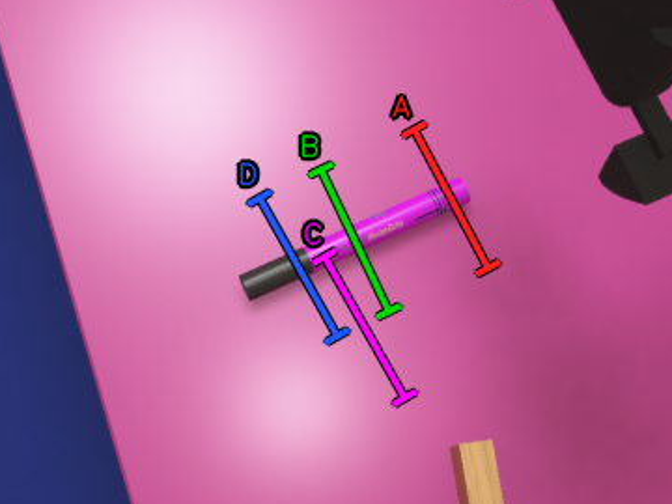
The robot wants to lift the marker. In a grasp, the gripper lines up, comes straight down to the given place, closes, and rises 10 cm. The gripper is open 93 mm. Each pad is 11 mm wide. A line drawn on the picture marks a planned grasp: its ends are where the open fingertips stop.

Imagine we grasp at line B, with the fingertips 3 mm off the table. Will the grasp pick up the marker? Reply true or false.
true
